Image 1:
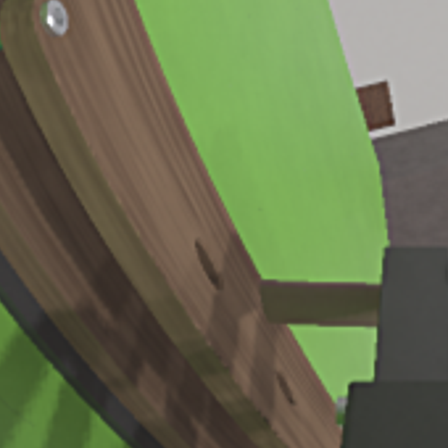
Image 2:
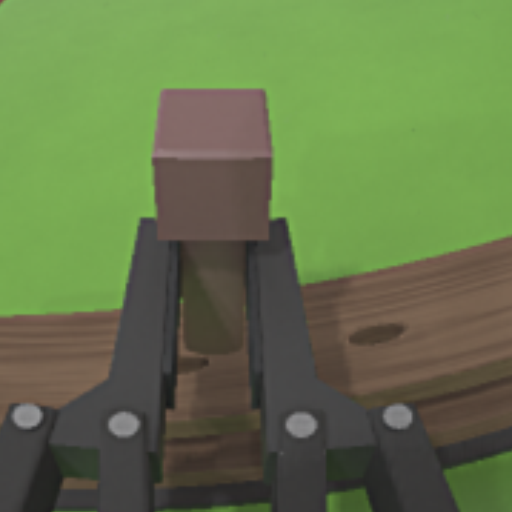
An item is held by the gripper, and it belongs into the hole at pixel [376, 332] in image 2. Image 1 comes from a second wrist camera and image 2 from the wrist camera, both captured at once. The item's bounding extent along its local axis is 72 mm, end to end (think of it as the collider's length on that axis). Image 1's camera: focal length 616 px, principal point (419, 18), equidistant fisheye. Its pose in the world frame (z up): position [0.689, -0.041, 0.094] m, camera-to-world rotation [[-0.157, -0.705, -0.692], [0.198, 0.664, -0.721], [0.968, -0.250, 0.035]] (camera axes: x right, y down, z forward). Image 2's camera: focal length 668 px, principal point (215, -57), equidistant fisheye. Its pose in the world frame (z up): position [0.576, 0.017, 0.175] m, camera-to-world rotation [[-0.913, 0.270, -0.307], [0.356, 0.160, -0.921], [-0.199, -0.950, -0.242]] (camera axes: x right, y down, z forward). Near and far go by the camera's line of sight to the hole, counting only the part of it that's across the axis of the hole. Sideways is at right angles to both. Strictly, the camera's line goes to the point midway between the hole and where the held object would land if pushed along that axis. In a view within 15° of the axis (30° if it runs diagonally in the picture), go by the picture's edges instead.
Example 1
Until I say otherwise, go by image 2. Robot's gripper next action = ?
Swing the item's tail end 11° left and 8° away from the camera, pivoting on its tip. Move the item 40.2 mm right and 1.6 mm away from the camera. Then guide it straight in.
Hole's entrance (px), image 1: (286, 387)
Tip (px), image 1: (265, 301)
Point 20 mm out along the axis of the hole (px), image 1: (355, 375)
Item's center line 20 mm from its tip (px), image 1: (350, 305)
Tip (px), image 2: (213, 345)
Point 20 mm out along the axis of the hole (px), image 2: (371, 279)
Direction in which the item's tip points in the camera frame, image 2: [0.00, 0.93, 0.37]
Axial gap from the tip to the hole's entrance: 9.9 mm
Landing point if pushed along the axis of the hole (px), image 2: (221, 369)
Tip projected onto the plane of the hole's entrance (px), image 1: (227, 308)
